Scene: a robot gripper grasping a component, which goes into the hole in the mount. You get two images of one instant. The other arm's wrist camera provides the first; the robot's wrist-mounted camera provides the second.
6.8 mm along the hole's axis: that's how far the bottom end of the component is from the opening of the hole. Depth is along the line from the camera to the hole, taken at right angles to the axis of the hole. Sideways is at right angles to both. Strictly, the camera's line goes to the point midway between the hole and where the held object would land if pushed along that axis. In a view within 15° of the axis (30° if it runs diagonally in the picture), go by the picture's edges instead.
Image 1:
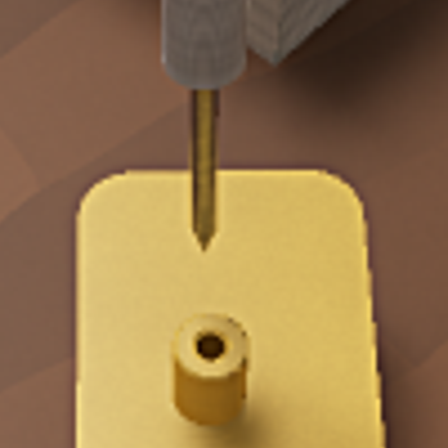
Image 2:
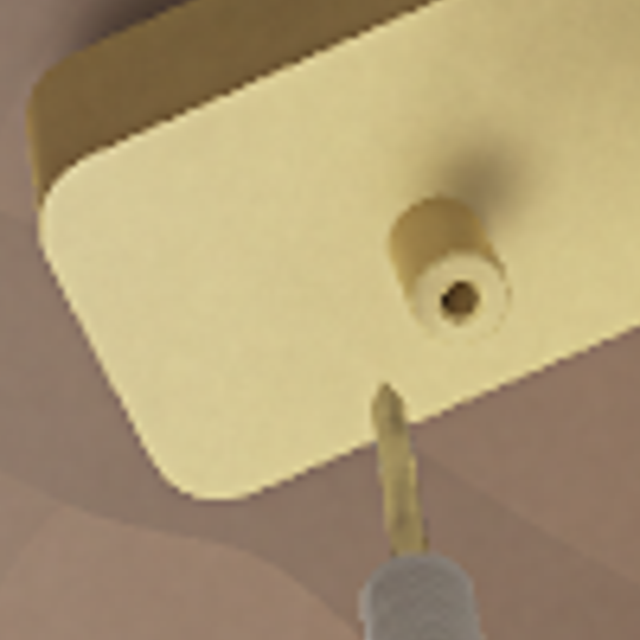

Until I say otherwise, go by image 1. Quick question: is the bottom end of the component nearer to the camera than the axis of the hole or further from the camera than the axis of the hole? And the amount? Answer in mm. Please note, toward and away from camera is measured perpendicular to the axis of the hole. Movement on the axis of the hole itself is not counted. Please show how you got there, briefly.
Image 1: tip at (204, 250), hole at (211, 345)
Image 2: tip at (384, 382), hole at (461, 301)
Let g be the gap along the axis, d the offset away from image 1's camera, and s the offset to the right in image 1
s ≈ -1.3 mm
In image 1 it looks 11.1 mm out along the axis: 0.47 g + 0.89 d + 0.01 s = 11.1
In image 2 it looks -9.1 mm across the axis (right is positive): -1.0 d + 0.1 s = -9.1
Solving: g = 6.7 mm, d = 9.0 mm
Final answer: Further, 9.0 mm
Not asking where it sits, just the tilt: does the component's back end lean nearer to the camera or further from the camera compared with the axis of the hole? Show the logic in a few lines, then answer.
Tip at (204, 250)
30 mm back along its center line: (204, 81)
If it were straight, that would be at (210, 103)
The difference has a component of 23.0 px further from the camera
At about 7.79 px/mm, that's 23.0 / 7.79 = 3.0 mm
Its back end leans asin(3.0 / 30) = 6° that way, so its tip points nearer to the camera
Final answer: Further
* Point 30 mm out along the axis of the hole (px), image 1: (217, 211)
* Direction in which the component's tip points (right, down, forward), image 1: [0.04, 0.60, 0.80]
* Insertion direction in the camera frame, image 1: [0.02, 0.52, 0.86]
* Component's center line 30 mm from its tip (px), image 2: (413, 573)
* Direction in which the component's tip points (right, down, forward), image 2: [-0.08, -0.62, 0.78]
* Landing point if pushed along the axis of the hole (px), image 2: (371, 348)
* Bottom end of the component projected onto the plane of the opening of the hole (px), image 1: (203, 279)
